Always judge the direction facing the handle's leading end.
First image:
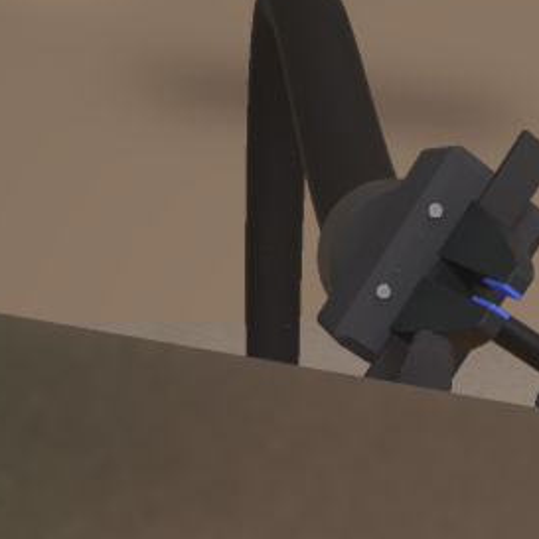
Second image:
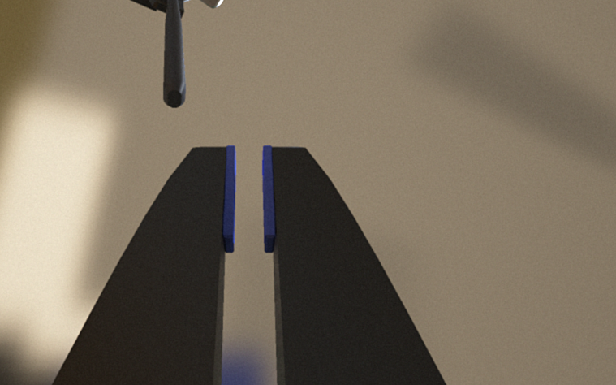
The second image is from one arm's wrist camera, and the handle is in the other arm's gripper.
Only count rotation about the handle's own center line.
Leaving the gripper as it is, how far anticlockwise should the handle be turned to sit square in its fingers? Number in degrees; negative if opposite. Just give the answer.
-21

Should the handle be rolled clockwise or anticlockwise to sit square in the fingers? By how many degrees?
Clockwise, 21°
